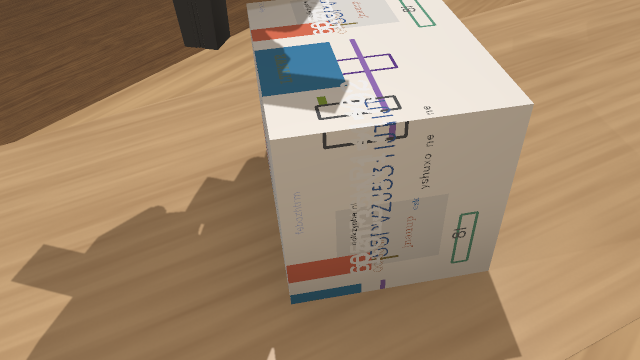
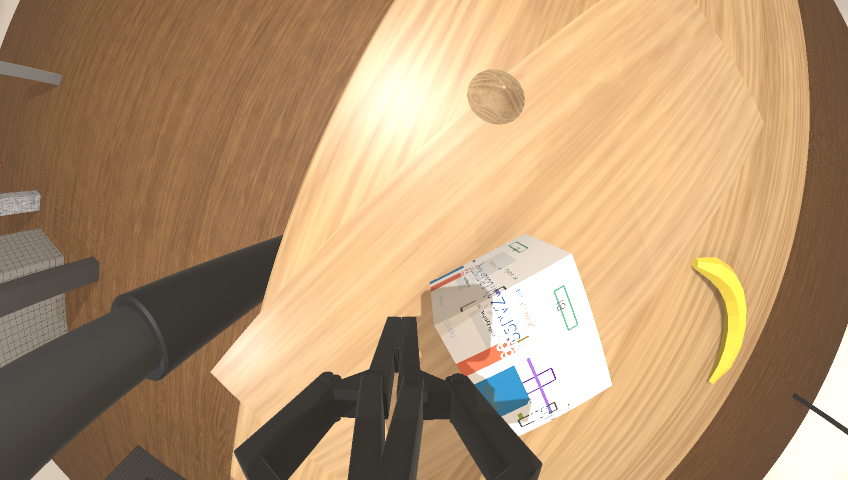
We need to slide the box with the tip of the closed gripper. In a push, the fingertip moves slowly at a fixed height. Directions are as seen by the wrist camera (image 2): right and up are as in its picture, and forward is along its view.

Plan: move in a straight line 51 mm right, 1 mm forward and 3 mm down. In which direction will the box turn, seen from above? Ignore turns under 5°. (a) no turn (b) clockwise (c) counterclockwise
b

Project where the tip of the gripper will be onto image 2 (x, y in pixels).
(499, 331)

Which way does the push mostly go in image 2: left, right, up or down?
right

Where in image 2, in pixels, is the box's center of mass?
(517, 333)
